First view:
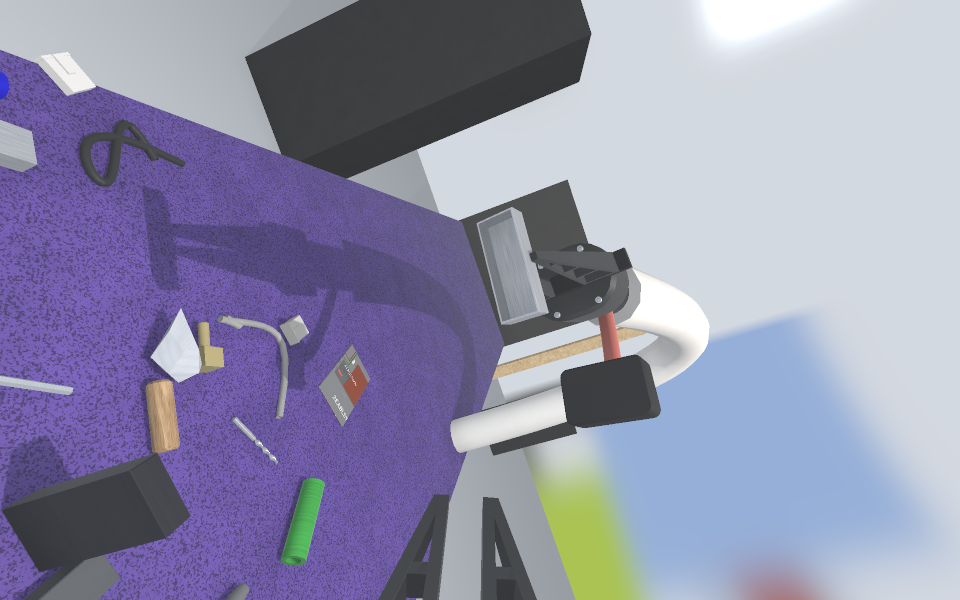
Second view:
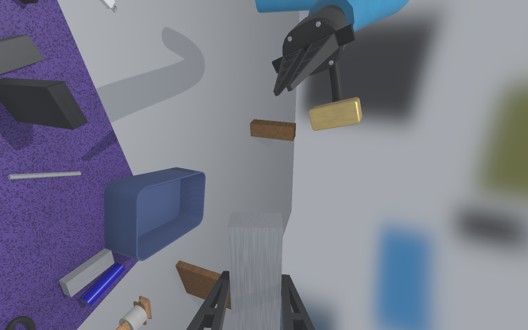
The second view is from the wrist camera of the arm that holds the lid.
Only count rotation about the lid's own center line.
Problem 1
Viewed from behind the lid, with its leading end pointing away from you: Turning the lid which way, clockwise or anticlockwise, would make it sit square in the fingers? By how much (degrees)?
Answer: Clockwise, 3°
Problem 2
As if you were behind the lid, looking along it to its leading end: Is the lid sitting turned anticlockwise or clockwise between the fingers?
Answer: Anticlockwise
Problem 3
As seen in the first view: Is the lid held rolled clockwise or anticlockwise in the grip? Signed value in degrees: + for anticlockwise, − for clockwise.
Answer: -3
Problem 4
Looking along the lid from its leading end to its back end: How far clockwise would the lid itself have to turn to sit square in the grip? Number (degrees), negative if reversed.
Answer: -3
